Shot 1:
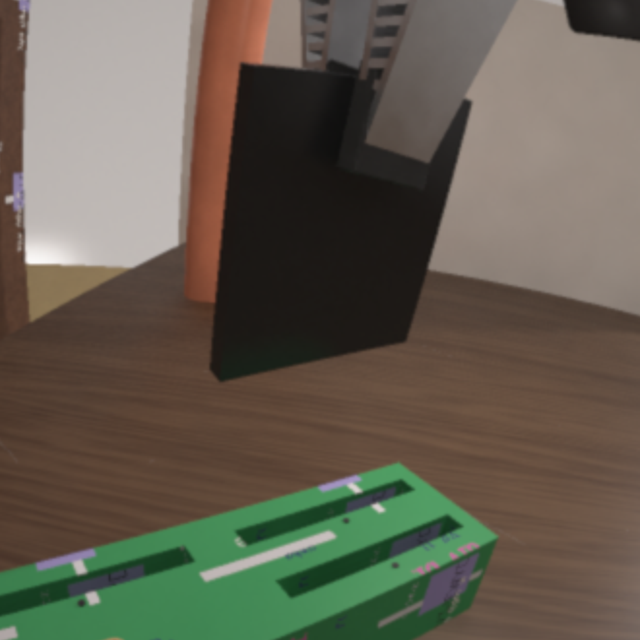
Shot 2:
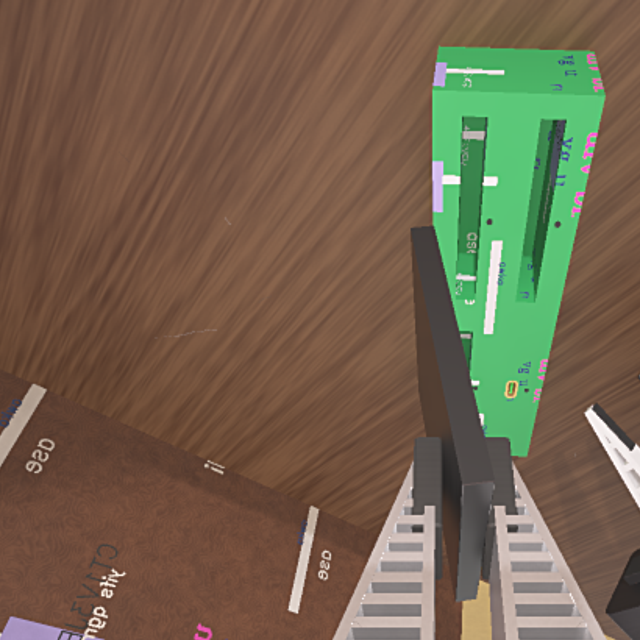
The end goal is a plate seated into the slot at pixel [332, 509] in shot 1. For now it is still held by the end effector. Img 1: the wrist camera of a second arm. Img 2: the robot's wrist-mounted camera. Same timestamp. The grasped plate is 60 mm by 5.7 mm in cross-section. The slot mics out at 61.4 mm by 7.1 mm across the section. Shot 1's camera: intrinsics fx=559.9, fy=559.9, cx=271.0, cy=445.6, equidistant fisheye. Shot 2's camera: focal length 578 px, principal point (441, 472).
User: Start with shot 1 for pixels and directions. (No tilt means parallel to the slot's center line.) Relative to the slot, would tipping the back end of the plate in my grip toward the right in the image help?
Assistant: No
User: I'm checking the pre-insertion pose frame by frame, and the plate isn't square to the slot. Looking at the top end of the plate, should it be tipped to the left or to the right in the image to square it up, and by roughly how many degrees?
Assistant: To the left, about 5°
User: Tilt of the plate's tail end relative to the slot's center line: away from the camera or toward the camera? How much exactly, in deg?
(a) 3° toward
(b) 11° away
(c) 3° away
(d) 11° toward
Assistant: d
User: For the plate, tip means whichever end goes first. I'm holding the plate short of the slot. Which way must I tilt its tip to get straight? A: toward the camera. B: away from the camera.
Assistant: A
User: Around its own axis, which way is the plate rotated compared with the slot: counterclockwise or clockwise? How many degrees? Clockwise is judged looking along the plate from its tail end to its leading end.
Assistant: counterclockwise, 1°
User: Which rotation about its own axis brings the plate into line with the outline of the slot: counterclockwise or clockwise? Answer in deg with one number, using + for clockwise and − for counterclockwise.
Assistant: 1
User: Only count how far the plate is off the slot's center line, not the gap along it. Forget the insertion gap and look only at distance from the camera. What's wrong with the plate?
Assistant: Too far from the camera.
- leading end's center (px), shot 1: (317, 354)
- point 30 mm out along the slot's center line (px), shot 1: (348, 417)
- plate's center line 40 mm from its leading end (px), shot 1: (346, 210)
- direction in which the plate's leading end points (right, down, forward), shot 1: [-0.13, 0.74, 0.66]
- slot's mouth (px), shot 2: (469, 220)
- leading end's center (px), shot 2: (425, 321)
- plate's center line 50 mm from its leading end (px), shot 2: (454, 470)
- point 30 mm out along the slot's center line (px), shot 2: (467, 279)
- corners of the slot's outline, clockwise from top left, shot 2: (462, 116), (488, 117), (475, 300), (455, 299)
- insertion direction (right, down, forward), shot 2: [0.05, -0.82, 0.58]
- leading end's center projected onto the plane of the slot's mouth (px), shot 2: (434, 231)
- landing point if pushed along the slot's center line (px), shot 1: (300, 492)
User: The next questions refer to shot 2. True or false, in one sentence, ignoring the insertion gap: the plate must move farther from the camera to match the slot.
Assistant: False, it must not move farther from the camera.
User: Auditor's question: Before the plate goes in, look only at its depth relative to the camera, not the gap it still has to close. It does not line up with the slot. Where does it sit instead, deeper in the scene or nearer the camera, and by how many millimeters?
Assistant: Deeper in the scene, 4 mm
